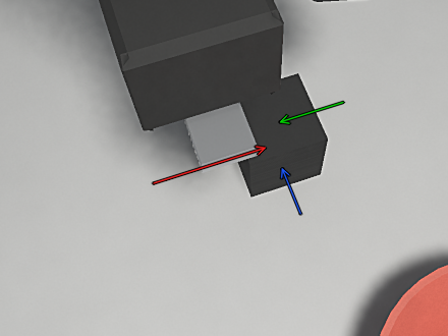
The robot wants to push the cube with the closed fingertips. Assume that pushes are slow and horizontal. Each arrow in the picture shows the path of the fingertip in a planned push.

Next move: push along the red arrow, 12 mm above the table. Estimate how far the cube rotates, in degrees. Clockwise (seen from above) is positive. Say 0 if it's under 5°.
0
